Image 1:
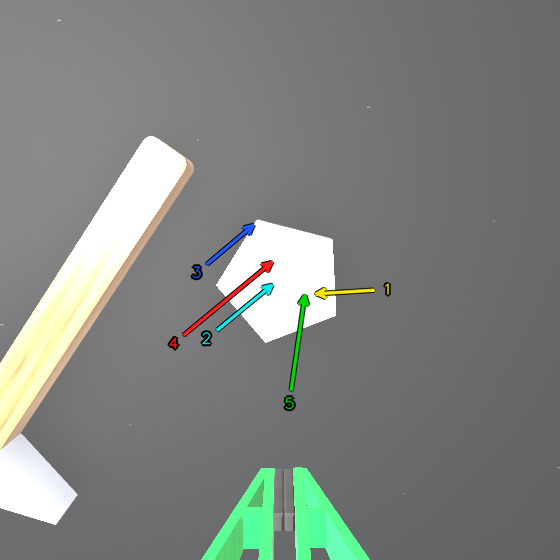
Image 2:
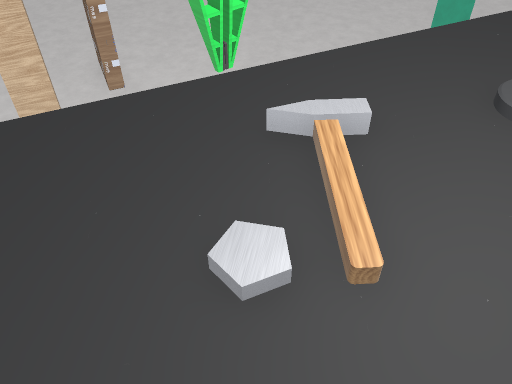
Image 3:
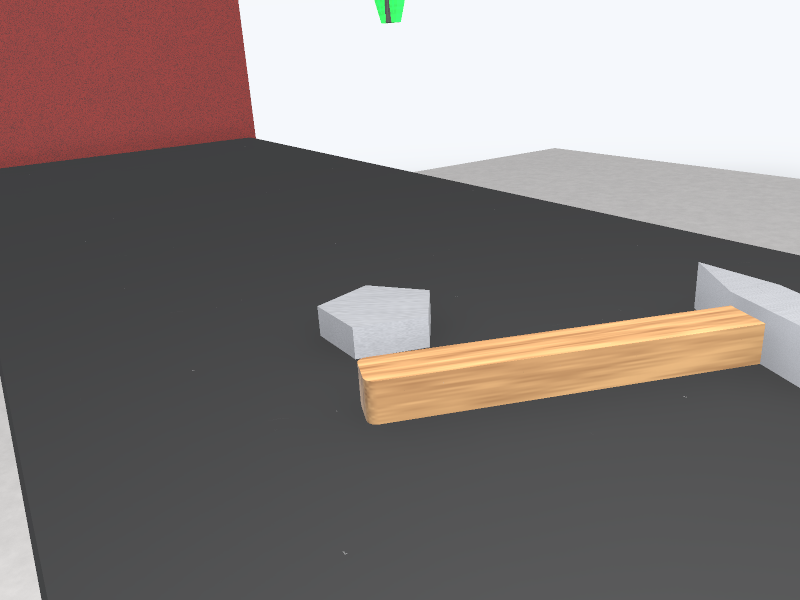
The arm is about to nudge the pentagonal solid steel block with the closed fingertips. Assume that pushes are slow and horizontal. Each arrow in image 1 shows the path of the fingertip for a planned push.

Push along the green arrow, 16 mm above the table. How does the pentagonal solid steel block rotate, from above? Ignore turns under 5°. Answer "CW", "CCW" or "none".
CCW
